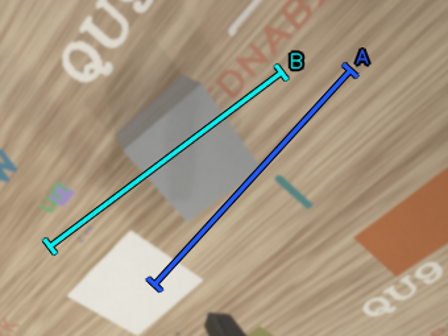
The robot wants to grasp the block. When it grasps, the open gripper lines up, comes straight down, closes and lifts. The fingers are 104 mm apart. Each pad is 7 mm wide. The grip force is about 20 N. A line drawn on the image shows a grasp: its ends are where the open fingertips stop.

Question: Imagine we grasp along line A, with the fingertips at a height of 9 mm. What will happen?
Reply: The fingers miss it, and close on air.
